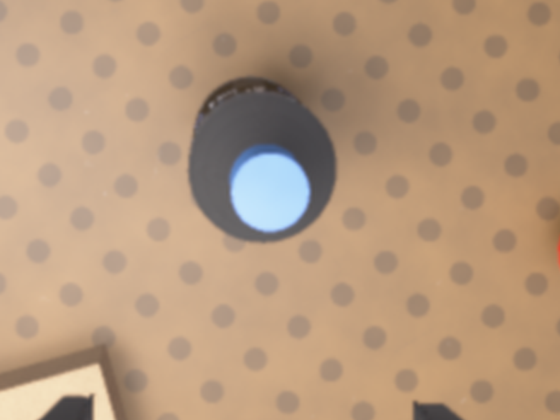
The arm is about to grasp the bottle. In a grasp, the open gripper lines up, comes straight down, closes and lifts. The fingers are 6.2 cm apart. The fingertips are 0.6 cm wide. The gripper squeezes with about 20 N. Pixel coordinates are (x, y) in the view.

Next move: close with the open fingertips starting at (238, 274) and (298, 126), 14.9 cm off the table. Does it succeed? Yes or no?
Yes
